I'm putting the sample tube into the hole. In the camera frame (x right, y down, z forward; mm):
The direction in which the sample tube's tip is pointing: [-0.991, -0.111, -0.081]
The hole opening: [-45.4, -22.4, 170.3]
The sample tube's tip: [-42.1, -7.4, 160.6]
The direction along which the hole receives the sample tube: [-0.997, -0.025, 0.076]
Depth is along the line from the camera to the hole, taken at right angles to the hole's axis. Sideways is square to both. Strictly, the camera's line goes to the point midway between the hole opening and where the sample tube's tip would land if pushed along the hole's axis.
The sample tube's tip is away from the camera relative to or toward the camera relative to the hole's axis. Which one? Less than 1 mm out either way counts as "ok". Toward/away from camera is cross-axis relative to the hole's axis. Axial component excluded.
Toward
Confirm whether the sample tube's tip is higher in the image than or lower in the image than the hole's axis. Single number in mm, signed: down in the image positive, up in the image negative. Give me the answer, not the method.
14.1
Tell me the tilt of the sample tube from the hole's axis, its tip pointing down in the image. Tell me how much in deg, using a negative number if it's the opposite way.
-6
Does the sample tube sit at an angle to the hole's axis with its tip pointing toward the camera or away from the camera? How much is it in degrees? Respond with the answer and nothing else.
Toward, 9°
